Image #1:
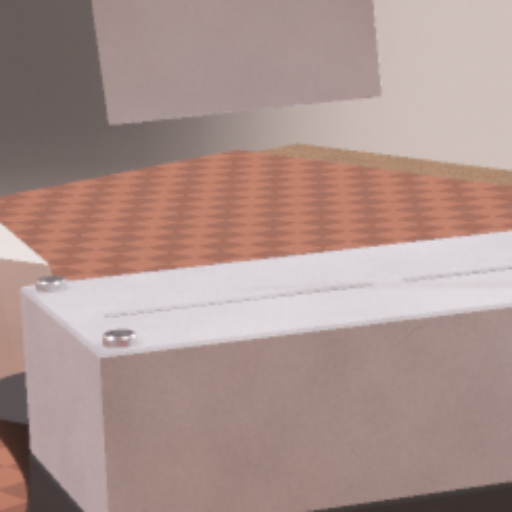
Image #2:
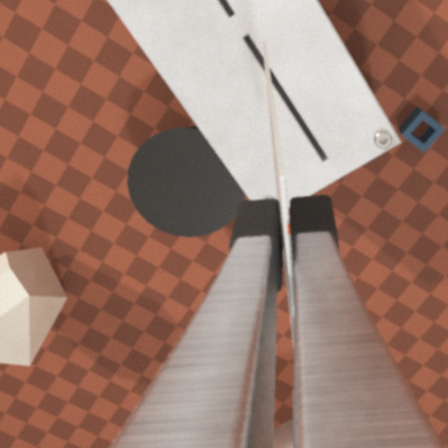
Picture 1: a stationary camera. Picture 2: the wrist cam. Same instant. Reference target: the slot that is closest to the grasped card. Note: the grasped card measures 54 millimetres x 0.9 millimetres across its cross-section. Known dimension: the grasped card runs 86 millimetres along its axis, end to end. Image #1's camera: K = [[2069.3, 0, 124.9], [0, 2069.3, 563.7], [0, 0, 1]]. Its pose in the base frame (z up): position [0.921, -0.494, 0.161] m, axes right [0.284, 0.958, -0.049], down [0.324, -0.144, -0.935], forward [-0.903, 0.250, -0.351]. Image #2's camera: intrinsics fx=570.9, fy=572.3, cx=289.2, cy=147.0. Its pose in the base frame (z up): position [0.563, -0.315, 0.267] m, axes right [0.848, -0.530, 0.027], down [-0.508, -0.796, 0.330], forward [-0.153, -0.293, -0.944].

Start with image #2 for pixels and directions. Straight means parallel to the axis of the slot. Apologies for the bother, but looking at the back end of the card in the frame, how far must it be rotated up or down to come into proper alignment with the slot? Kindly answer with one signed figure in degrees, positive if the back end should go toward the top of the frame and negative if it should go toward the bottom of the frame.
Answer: +4°

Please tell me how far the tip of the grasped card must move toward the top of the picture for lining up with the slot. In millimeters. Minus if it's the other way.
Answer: -0.7

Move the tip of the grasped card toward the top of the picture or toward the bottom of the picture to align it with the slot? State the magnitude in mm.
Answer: down, 0.7 mm

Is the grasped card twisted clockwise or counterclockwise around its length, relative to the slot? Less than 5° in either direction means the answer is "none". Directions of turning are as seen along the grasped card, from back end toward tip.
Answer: clockwise
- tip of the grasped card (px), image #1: (243, 110)
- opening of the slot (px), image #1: (239, 299)
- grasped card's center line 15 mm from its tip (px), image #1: (234, 32)
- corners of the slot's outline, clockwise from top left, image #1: (104, 314), (365, 283), (370, 285), (108, 316)
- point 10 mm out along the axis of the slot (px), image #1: (237, 249)
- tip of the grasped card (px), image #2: (272, 129)
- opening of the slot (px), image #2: (287, 101)
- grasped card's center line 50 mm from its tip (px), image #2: (282, 212)
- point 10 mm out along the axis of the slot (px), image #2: (288, 108)
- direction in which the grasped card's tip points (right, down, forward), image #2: [-0.07, -0.40, 0.91]
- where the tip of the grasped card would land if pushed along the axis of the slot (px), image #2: (272, 99)
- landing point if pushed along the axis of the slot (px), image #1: (248, 293)

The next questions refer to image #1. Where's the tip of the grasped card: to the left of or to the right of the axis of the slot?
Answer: right
